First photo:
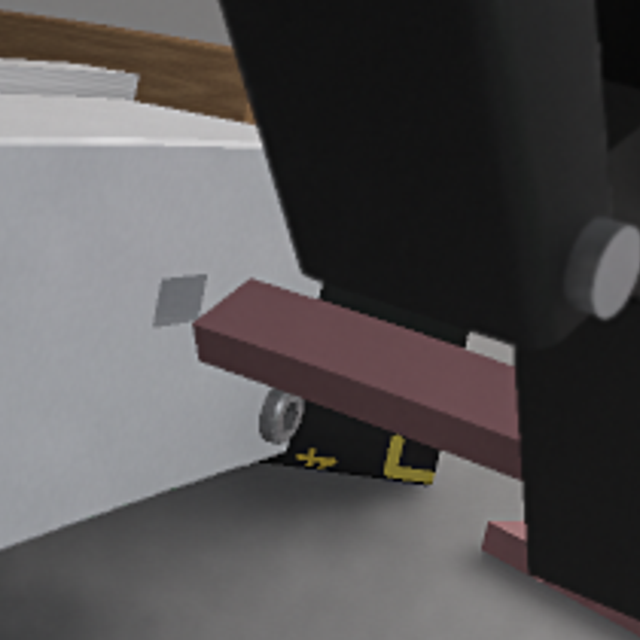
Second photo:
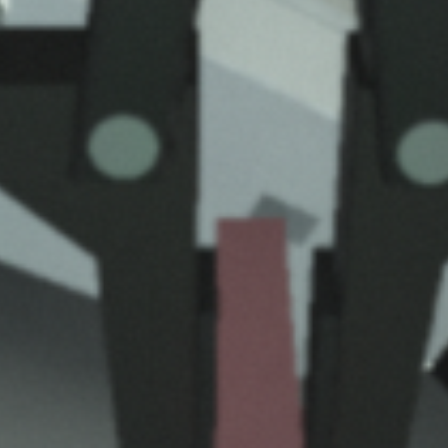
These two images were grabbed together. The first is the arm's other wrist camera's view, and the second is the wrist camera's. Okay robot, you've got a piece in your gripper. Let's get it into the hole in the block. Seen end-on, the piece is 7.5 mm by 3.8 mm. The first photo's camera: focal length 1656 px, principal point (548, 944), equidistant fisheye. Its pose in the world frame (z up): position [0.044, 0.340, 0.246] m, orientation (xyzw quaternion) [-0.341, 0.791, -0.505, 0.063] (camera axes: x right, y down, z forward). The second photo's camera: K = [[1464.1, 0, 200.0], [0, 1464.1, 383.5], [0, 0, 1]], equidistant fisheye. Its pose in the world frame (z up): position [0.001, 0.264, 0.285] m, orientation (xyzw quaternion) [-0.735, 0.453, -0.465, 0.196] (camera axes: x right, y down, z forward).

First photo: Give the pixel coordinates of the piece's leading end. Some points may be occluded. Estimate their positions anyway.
(219, 317)
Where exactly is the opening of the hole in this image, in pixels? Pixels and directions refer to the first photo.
(180, 300)
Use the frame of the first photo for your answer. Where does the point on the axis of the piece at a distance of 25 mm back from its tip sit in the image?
(474, 406)
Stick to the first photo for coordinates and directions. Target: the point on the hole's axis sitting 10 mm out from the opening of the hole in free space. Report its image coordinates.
(279, 326)
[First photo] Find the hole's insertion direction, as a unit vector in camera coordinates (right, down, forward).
[-0.92, -0.36, 0.16]
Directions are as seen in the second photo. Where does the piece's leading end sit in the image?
(249, 231)
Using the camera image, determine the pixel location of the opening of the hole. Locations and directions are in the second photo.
(282, 220)
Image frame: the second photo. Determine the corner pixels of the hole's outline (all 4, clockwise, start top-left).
(263, 192), (321, 218), (301, 247), (243, 222)
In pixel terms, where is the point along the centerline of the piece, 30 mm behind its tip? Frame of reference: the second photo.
(255, 393)
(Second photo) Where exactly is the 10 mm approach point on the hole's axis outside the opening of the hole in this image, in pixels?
(299, 269)
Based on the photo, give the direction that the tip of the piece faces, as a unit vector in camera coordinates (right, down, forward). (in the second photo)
[0.01, -0.58, 0.81]
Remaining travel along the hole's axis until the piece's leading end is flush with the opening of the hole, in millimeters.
8 mm
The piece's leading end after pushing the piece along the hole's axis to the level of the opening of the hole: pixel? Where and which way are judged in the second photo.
(238, 194)
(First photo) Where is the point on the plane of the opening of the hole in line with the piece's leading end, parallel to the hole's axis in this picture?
(143, 297)
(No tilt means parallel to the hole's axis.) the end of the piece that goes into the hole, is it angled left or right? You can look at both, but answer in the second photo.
right
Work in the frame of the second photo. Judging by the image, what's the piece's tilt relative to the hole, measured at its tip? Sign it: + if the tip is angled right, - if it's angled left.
7°
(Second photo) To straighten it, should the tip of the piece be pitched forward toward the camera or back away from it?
The tip should be pitched forward toward the camera.
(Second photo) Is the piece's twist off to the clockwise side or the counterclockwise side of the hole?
counterclockwise
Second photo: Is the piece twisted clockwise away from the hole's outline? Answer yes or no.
No
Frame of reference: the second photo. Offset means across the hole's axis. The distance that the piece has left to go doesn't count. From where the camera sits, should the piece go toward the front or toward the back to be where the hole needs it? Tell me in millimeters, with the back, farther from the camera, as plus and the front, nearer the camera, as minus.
+5 mm
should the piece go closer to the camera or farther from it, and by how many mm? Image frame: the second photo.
farther from the camera, 5 mm
